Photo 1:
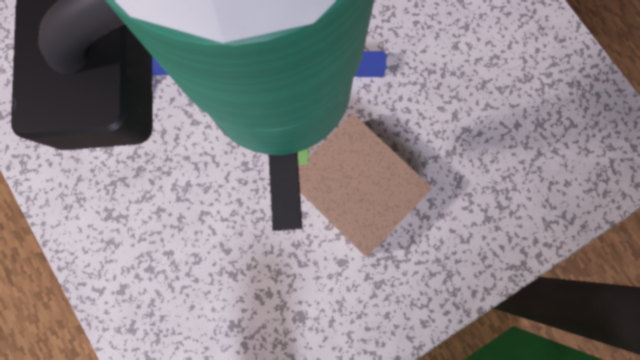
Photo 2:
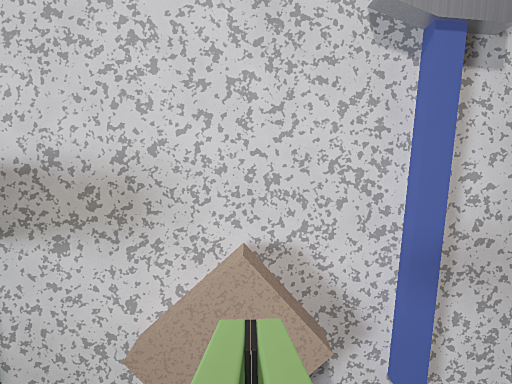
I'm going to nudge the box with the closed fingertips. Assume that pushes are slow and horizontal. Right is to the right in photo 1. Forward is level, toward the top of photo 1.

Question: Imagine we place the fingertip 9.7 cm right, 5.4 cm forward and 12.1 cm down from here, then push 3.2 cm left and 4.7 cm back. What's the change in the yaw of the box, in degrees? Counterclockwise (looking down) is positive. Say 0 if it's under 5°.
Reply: 0
